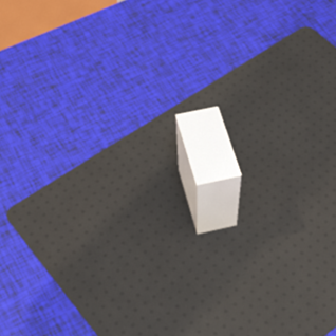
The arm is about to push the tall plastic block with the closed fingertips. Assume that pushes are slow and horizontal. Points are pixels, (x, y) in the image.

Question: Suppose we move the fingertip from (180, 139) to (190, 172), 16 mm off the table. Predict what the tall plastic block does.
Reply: It slides, and turns counterclockwise by about 10° (seen from above).
